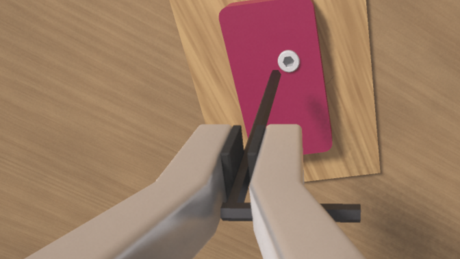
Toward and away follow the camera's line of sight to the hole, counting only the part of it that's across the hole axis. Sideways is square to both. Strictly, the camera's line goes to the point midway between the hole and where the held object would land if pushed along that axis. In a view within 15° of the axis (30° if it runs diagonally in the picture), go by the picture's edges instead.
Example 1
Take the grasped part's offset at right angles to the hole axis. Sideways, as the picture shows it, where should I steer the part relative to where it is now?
Further right

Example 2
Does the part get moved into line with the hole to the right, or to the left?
right

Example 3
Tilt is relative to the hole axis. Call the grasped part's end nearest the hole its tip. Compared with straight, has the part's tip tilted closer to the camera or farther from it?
Closer to the camera.
